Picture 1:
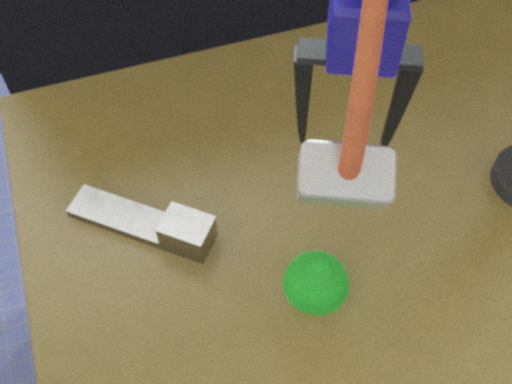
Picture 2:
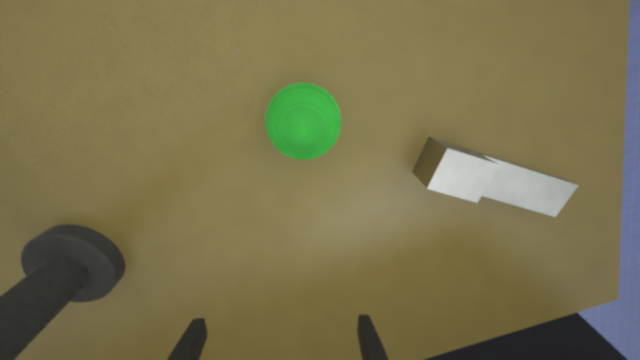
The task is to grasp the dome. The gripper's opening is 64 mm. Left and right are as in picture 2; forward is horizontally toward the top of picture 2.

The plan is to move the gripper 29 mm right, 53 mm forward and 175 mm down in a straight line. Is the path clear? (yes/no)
no
